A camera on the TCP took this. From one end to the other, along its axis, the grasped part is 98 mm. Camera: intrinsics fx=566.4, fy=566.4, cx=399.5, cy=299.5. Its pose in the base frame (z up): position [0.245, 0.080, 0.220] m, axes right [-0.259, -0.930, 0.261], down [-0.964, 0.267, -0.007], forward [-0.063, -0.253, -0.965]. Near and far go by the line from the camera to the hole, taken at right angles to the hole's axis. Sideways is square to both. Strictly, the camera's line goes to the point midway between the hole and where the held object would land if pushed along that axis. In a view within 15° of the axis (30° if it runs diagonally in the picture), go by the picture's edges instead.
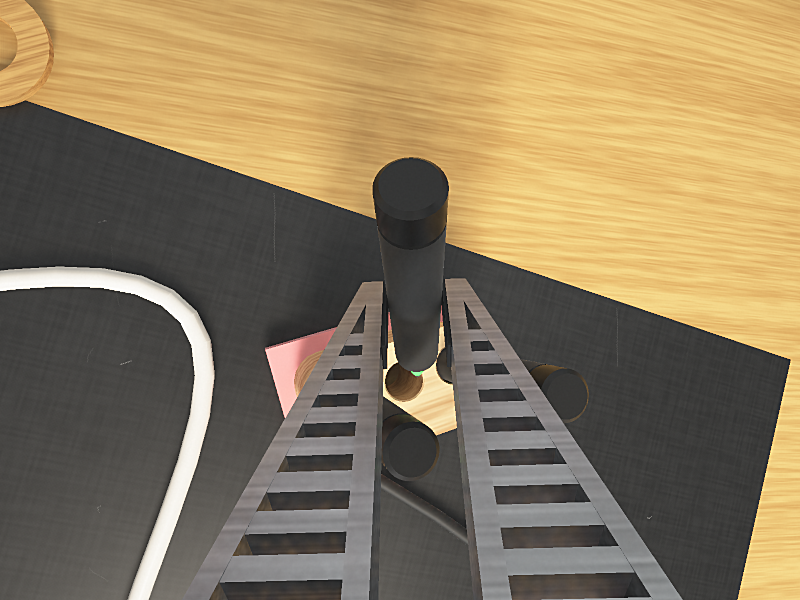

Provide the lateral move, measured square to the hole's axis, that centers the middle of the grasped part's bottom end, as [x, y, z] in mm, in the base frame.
[-1.8, 2.7, 0.0]

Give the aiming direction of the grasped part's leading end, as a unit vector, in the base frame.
[-0.47, -0.15, -0.87]

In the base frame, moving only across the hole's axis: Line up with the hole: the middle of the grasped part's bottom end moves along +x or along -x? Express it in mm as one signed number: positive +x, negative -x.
-1.8

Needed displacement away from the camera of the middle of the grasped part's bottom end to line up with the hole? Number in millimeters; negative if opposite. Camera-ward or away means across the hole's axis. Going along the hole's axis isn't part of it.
-0.8

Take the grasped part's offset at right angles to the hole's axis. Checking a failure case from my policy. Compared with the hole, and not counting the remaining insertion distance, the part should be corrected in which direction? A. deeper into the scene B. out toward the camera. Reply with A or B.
B

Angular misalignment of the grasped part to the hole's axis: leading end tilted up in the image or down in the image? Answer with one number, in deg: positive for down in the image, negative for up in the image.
15

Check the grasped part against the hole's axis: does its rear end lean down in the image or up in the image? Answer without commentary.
up

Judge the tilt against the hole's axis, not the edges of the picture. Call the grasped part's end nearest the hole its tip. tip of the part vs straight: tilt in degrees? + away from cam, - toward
+26°

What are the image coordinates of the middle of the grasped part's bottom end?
[417, 375]

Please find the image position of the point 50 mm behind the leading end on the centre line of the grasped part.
[415, 310]

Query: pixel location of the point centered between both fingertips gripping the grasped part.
[414, 291]

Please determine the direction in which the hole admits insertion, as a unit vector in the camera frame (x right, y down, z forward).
[-0.26, 0.01, 0.97]

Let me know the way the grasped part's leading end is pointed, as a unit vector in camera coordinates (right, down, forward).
[0.04, 0.42, 0.91]

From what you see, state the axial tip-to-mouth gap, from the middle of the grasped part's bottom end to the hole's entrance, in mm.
7.4 mm

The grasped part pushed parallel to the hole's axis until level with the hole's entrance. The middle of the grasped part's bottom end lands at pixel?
[410, 372]
